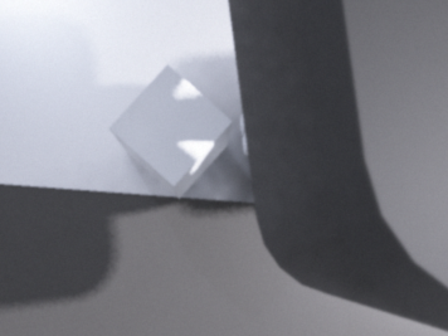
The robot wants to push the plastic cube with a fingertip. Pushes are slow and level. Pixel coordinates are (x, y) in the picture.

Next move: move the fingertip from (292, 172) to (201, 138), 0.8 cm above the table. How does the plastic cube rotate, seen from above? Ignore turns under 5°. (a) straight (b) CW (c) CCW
c
